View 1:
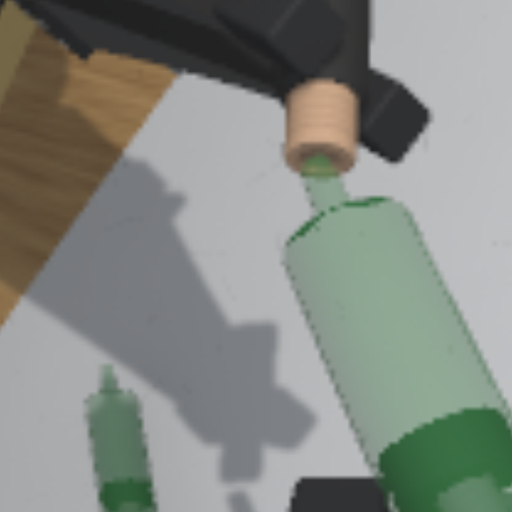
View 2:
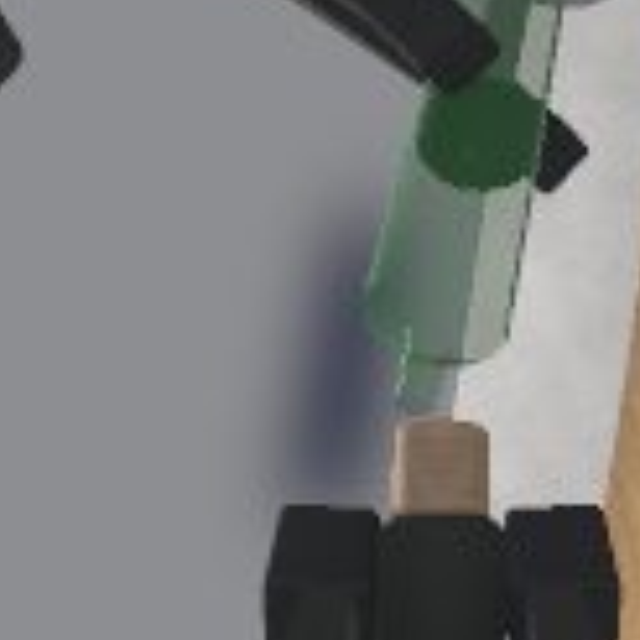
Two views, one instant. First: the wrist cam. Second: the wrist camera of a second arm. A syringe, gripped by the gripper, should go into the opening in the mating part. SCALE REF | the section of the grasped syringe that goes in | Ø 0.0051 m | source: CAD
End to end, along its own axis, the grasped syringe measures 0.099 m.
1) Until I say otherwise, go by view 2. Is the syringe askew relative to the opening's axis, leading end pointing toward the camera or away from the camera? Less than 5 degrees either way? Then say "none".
Toward
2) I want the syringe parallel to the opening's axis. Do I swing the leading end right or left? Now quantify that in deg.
10 degrees right
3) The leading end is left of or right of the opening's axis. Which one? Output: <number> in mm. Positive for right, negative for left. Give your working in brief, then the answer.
Leading end at (414, 405), opening at (441, 430)
Gap along the axis ≈ 3.0 mm
Pushed straight in, it lands at (413, 433)
Its miss has a component of 27.9 px left
Scale that way ≈ 10.23 px/mm
Offset = 27.9 / 10.23 = 2.7 mm
Answer: -2.7
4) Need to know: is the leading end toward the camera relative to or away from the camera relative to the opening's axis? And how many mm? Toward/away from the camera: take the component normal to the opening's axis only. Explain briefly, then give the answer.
View 2: leading end at (414, 405), opening at (441, 430)
View 1: leading end at (315, 166), opening at (319, 160)
Let g be the gap along the axis, d the offset away from view 2's camera, and s the offset to the right in view 2
s ≈ -2.7 mm
In view 2 it looks 2.5 mm out along the axis: 0.97 g - 0.25 d = 2.5
In view 1 it looks -0.5 mm across the axis (right is positive): 0.82 d + 0.58 s = -0.5
Solving: g = 2.9 mm, d = 1.3 mm
Answer: 1.3 mm away
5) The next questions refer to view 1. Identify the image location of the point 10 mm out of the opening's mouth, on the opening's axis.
(316, 228)
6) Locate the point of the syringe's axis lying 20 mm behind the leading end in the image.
(374, 300)
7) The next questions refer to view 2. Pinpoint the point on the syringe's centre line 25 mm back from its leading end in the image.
(455, 231)
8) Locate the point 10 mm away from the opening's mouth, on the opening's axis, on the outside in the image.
(441, 337)
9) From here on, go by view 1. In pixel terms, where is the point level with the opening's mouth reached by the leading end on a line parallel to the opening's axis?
(316, 147)
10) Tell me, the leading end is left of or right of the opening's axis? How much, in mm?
0.5 mm left
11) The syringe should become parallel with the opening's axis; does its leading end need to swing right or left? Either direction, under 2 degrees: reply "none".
Right
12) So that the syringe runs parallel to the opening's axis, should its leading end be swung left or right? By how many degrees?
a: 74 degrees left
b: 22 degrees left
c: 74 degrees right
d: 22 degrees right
d
